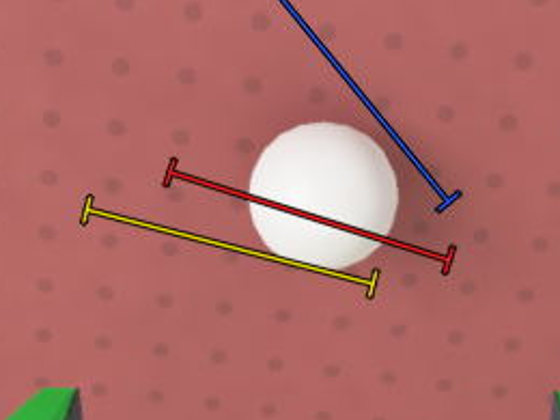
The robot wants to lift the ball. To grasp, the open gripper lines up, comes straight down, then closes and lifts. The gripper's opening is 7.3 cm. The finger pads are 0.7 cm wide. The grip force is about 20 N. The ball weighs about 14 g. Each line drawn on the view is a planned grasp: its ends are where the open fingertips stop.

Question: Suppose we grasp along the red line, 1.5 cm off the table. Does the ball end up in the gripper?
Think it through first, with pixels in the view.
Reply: Open fingertips: (170, 172) and (448, 260)
Way in: clear.
The fingers overlap it by 2.0 cm from their tips.
Width at the pads: 3.4 cm
Once gripped, the pads press on it about 10° from head-on.
Weight: about 14 g
Center of mass: (323, 196), 0.8 cm horizontally from the middle of where it's gripped
The pads can hold that.
Answer: Yes.
